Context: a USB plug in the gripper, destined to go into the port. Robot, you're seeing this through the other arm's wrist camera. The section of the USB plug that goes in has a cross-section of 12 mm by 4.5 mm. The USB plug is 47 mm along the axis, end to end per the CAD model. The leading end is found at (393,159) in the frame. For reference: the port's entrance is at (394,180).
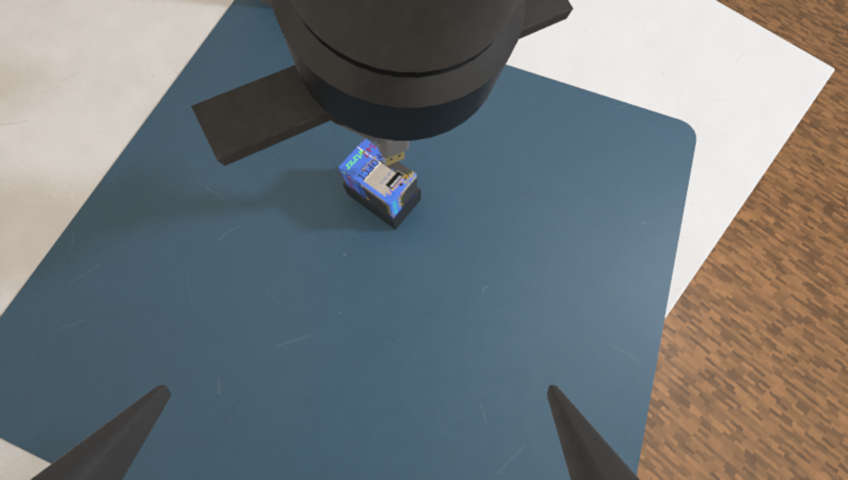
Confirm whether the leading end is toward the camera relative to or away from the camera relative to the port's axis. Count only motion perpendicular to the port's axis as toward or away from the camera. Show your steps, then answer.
Leading end at (393,159), port at (394,180)
Gap along the axis ≈ 18.7 mm
Pushed straight in, it lands at (395,174)
Its miss has a component of 5.3 px away from the camera
Scale that way ≈ 1.46 px/mm
Offset = 5.3 / 1.46 = 3.6 mm
Final answer: Away

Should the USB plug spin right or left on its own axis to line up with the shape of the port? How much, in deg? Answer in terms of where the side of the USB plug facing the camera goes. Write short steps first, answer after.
Across its leading end, its midline runs from (383,163) to (402,155)
Matched to the port, that would run from (386,166) to (399,152)
So it's rolled about 24° left
Final answer: Right, 24°

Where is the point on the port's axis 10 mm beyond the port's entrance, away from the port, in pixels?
(393,172)

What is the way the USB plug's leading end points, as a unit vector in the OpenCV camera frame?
[-0.09, 0.33, 0.94]
